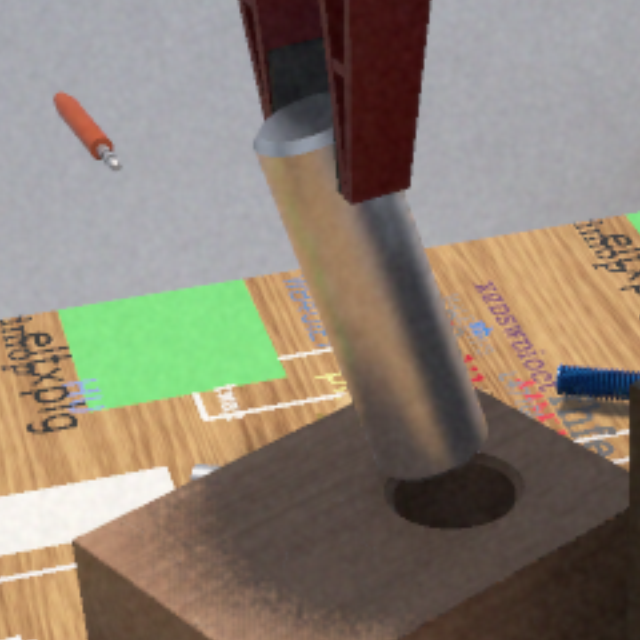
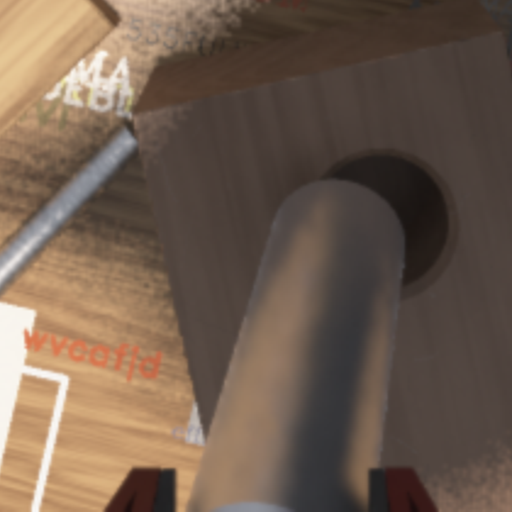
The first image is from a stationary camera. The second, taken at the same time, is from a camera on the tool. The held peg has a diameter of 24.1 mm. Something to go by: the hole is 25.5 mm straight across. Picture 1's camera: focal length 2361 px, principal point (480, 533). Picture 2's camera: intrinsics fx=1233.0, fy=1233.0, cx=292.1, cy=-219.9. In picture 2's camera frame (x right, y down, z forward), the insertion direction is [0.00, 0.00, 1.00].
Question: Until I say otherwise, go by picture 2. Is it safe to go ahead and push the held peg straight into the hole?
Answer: No. Swing the held peg's rear end 11 degrees right and 11 degrees towards the camera, pivoting on its leading end. Move the held peg 7.8 mm right and 1.3 mm away from the camera. Then guide it straight in.
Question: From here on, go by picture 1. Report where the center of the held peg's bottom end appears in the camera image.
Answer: (435, 452)
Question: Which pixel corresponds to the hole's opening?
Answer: (454, 488)
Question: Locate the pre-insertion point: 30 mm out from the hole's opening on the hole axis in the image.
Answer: (448, 362)
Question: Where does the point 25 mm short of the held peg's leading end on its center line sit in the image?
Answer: (397, 351)
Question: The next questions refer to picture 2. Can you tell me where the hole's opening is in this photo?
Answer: (381, 225)
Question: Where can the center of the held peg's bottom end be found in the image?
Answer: (339, 233)
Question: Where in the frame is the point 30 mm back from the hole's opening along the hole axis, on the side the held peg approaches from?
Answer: (395, 293)
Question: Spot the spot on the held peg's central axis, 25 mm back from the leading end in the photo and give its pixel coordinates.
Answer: (321, 321)
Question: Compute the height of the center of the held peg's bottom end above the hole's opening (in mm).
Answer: 4.3
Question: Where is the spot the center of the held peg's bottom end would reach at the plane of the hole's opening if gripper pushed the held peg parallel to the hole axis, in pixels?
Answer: (338, 225)
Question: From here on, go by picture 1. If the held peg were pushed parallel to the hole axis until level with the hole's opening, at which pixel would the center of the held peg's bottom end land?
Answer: (436, 470)
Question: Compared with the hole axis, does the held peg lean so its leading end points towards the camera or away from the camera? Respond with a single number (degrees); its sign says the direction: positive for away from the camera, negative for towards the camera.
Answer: -2
